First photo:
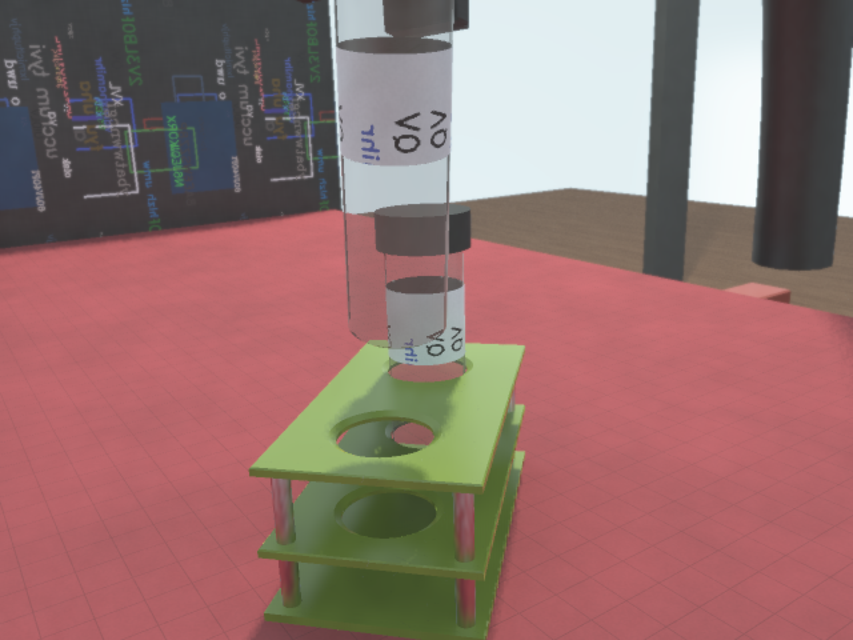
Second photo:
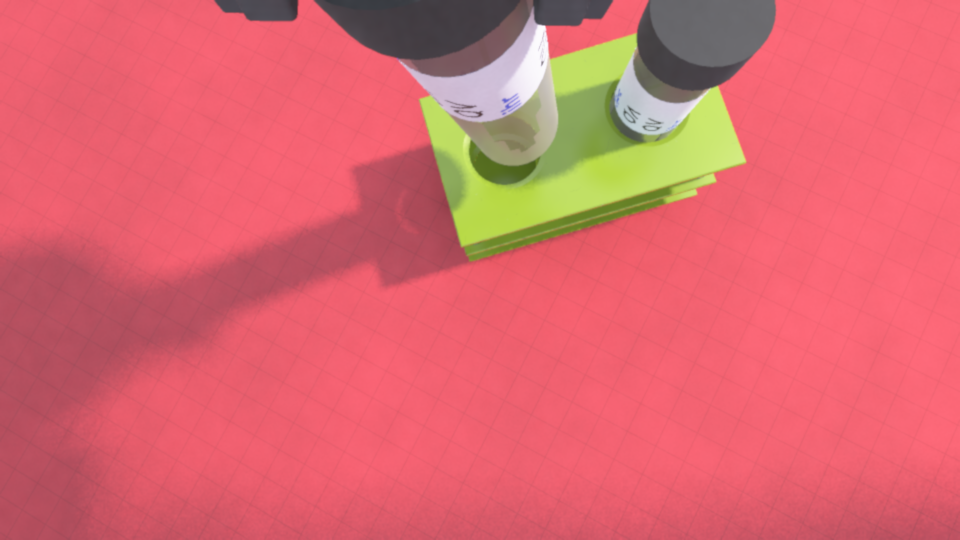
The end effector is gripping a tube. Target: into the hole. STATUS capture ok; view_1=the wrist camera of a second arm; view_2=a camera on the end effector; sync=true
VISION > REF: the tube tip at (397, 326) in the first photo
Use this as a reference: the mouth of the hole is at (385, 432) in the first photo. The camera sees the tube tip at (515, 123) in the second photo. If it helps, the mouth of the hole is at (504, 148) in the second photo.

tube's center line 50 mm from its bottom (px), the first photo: (395, 131)
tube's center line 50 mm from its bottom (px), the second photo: (478, 47)
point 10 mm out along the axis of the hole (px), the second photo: (504, 137)
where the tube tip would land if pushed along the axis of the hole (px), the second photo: (513, 157)
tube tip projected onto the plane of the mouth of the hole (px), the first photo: (402, 430)
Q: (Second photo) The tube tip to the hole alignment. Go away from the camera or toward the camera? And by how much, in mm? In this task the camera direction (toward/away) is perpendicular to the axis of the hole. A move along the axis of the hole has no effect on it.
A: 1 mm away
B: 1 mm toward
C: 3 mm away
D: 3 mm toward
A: C
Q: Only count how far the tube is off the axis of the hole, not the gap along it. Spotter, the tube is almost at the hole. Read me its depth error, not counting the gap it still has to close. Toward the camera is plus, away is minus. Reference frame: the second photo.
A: +3 mm
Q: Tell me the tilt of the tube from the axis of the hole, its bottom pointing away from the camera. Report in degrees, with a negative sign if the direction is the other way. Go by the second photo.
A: 8
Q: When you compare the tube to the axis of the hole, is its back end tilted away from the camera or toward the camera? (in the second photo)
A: toward
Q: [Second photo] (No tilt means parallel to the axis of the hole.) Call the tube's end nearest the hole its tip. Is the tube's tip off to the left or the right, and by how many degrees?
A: The right, 9°
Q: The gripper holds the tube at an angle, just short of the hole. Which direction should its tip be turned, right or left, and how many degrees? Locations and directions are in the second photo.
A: Left, 9 degrees
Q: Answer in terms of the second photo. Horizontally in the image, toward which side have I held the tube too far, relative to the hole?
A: The right.
